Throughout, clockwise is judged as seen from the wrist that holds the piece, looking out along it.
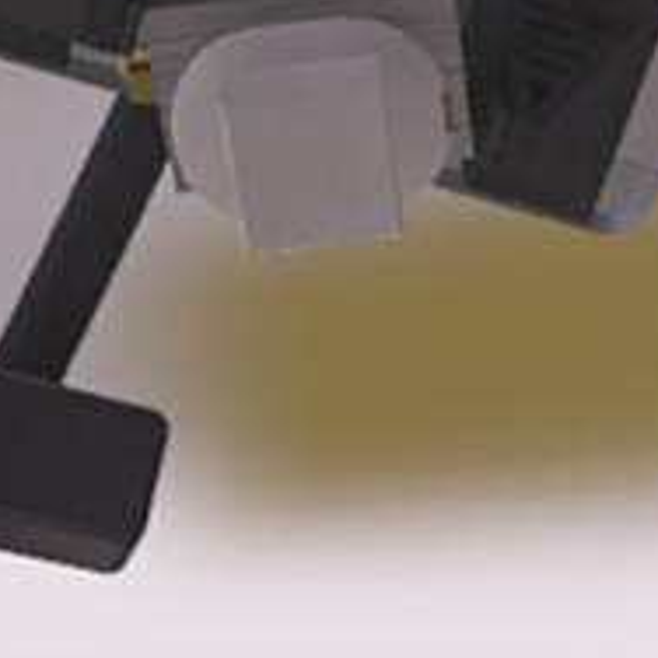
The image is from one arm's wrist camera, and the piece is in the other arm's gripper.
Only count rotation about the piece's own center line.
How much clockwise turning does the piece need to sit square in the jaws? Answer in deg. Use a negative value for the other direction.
-25
